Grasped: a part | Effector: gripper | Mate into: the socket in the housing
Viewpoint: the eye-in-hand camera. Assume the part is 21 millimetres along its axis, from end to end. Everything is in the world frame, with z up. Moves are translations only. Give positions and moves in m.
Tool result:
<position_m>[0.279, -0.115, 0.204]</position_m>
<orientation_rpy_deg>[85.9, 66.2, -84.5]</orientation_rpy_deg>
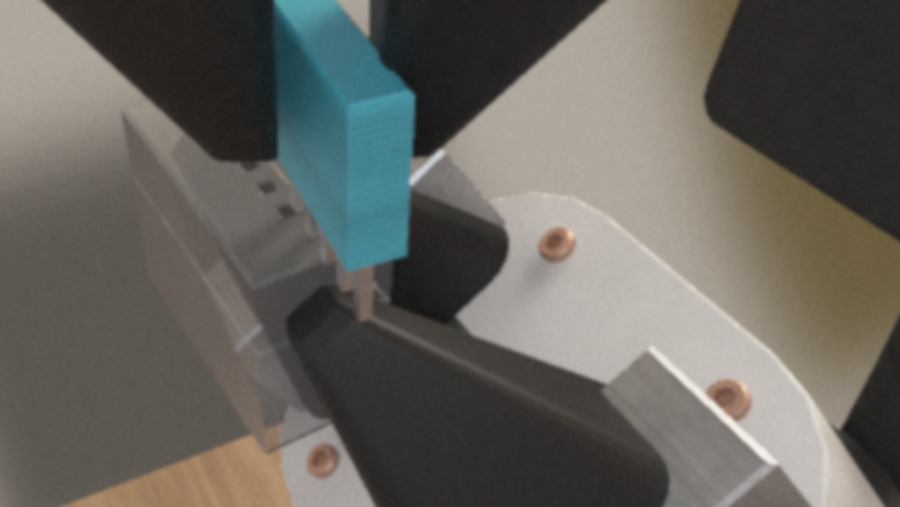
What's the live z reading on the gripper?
0.204
